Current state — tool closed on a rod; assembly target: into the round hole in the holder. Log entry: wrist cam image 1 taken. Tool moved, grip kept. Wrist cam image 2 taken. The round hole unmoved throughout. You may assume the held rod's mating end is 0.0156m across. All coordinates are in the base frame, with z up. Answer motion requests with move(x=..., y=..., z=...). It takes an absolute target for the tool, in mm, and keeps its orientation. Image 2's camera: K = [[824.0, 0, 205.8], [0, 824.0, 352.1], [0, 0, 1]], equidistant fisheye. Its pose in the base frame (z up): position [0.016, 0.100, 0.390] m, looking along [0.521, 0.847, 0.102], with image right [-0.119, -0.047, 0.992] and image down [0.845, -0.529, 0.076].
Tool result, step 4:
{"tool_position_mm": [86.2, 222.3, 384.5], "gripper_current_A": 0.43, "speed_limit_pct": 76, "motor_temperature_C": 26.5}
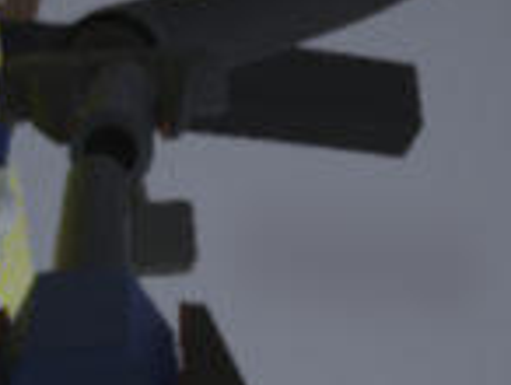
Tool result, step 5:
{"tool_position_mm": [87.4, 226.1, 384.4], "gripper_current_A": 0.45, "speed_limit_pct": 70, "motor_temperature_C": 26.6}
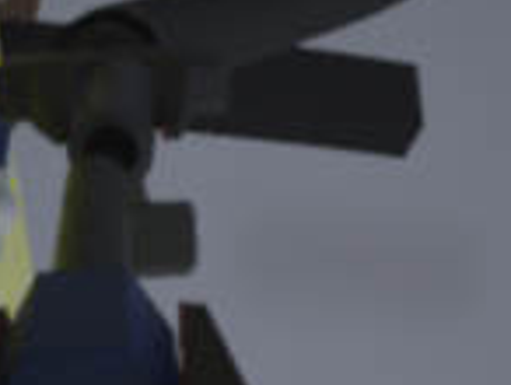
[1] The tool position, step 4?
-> [86.2, 222.3, 384.5]

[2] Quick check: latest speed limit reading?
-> 70%
